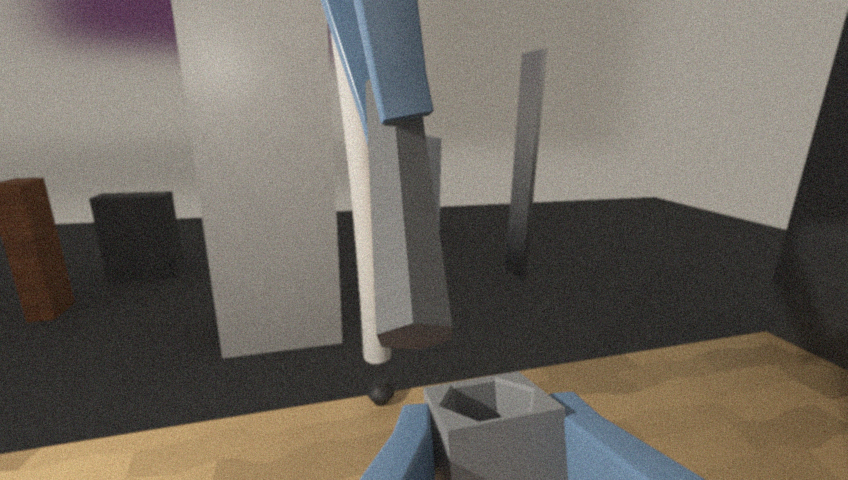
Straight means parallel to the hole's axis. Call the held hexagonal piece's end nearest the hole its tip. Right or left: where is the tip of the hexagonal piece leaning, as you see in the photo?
right
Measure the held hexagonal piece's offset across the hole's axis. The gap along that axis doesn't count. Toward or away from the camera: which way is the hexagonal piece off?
Away from the camera
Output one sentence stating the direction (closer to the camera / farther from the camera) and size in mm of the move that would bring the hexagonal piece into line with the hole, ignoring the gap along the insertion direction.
Move it 13.4 mm closer to the camera.
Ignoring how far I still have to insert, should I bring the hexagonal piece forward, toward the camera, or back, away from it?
I should bring it forward.
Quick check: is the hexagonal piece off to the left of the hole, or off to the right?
It's off to the left.
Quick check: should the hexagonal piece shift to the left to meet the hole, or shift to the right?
It should shift to the right.
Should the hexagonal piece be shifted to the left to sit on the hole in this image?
No
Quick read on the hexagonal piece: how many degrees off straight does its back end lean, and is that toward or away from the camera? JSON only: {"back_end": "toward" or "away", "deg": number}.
{"back_end": "away", "deg": 34}
